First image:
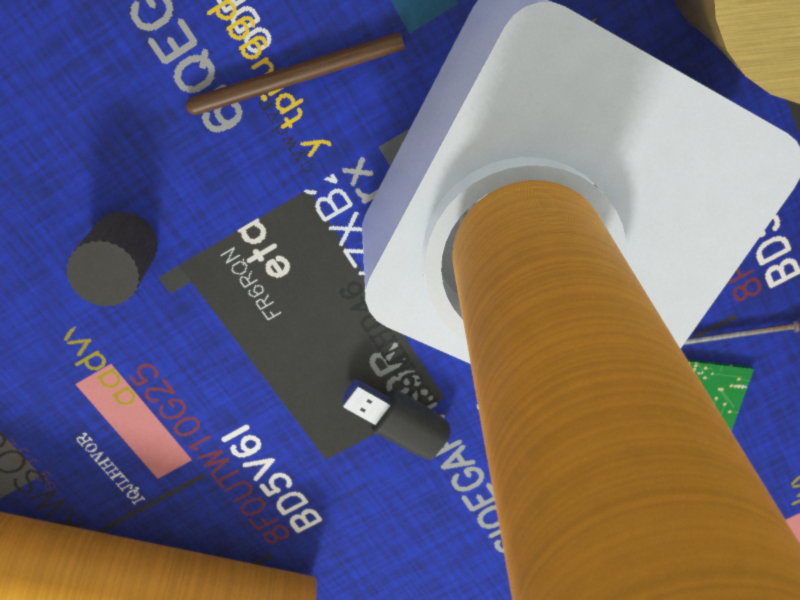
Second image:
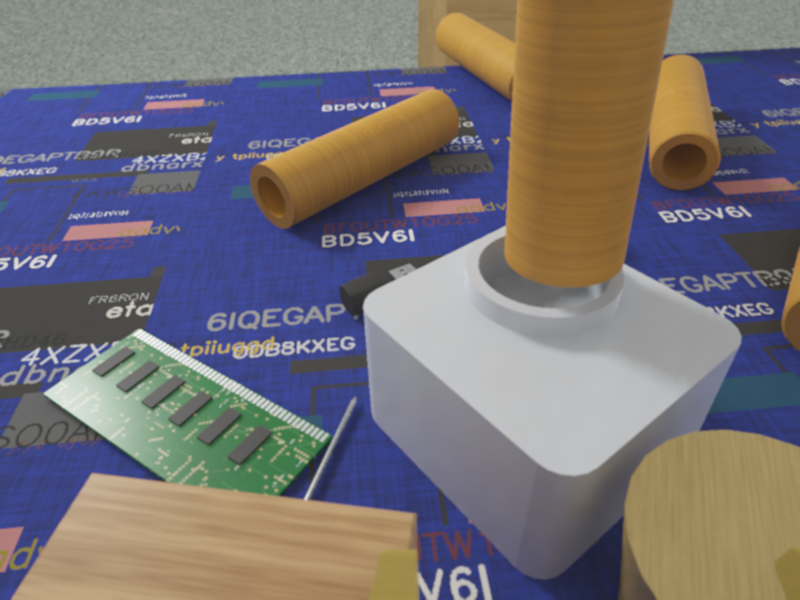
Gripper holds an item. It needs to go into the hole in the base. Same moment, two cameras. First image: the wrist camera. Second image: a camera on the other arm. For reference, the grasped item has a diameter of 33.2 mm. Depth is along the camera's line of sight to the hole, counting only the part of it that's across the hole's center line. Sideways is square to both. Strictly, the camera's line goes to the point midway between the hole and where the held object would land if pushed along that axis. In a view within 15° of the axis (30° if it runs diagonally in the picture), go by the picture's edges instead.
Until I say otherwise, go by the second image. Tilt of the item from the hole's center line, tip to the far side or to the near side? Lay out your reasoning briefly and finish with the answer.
If it were straight, the item would be seen about 56° from end-on
It's seen about 59° from end-on
Its back end leans 59 - 56 = 3° to the far side, so its tip points to the near side
Final answer: Near side

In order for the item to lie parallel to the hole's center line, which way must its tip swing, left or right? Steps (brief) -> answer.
Tip at (563, 254)
50 mm back along its center line: (584, 75)
If it were straight, that would be at (596, 78)
The difference has a component of 12.3 px left
At about 4.39 px/mm, that's 12.3 / 4.39 = 2.8 mm
Its back end leans asin(2.8 / 50) = 3° that way, so its tip points right
Final answer: Left
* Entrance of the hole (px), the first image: (526, 265)
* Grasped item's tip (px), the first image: (528, 253)
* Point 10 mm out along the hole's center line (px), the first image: (535, 282)
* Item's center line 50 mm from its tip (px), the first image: (576, 378)
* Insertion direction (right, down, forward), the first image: [-0.06, -0.40, 0.91]
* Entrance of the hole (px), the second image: (543, 266)
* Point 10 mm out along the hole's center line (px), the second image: (548, 238)
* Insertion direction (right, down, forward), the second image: [0.02, 0.77, 0.63]
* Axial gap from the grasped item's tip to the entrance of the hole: 5.2 mm
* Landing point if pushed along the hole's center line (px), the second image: (560, 269)
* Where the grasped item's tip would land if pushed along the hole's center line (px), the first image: (524, 244)
